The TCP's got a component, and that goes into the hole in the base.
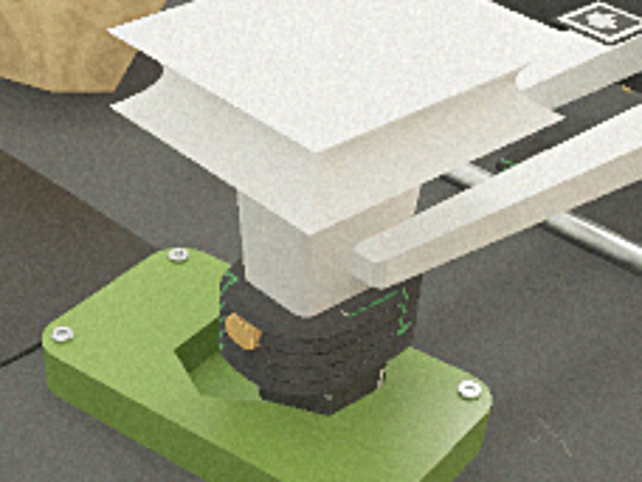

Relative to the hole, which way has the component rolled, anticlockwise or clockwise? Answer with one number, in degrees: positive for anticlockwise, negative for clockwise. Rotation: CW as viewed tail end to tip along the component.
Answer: -13
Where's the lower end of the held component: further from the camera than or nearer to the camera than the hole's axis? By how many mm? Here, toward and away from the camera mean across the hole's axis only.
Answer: Nearer, 4.0 mm
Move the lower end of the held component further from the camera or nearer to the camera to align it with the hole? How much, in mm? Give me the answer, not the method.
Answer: Further, 4.0 mm
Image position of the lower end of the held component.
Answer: (313, 372)
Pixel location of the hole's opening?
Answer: (248, 357)
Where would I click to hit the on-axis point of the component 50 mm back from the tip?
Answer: (332, 148)
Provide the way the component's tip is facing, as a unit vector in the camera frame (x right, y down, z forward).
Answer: [0.00, 0.75, 0.67]
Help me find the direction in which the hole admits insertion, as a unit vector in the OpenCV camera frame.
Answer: [0.00, 0.75, 0.67]
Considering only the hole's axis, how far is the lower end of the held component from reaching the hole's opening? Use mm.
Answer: 0.5 mm
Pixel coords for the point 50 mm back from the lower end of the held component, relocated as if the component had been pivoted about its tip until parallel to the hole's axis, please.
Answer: (332, 148)
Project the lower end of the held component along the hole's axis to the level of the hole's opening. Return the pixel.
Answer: (313, 373)
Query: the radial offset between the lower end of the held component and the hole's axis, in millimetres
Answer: 13.9 mm
